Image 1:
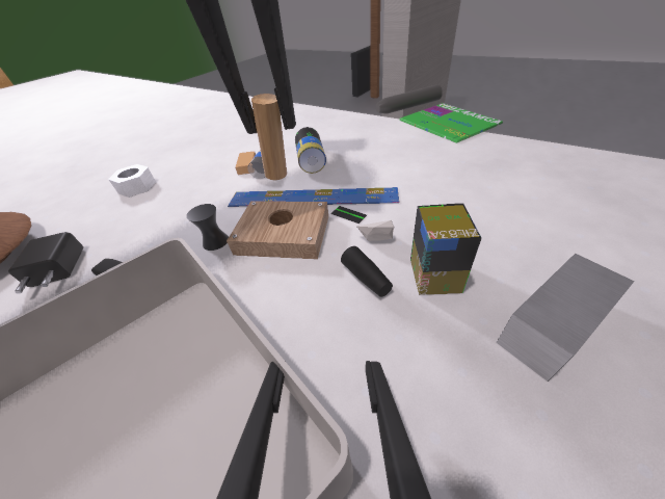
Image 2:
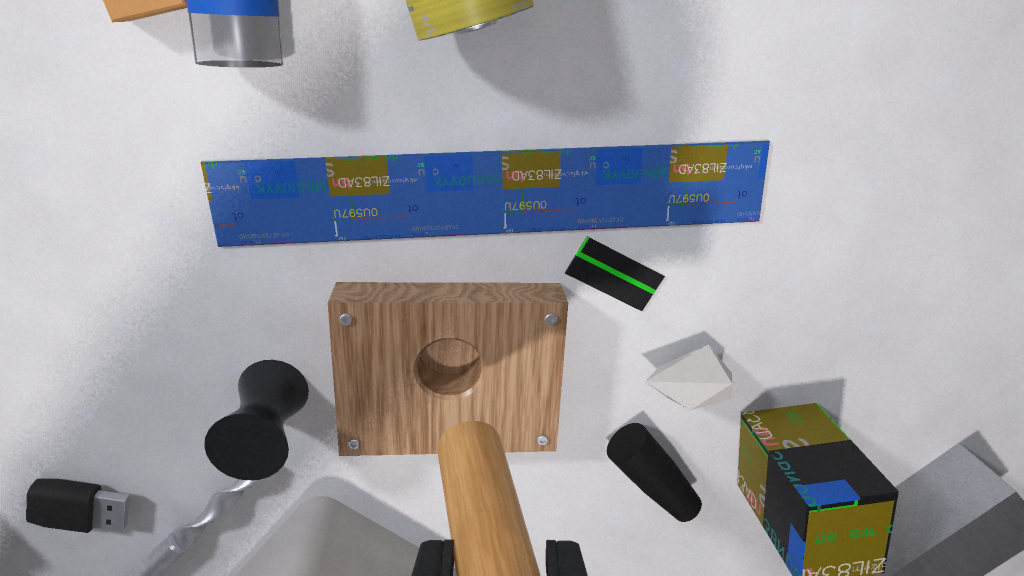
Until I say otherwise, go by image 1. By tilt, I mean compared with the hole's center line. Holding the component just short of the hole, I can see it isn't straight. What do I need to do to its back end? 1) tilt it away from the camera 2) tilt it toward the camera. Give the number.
1
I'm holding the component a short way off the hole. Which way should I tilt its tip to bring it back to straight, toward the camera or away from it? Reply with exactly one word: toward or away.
toward
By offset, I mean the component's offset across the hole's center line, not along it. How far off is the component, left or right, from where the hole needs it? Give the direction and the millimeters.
5.1 mm right
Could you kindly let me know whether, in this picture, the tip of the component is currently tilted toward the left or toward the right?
The tip is tilted toward the left.
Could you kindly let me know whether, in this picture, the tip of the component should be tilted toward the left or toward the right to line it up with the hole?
The tip should be tilted toward the right.
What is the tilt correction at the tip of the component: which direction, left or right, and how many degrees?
Right, 5°
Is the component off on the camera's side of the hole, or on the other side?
the camera's side
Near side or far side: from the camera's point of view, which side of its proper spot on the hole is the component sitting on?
Near side
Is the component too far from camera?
No
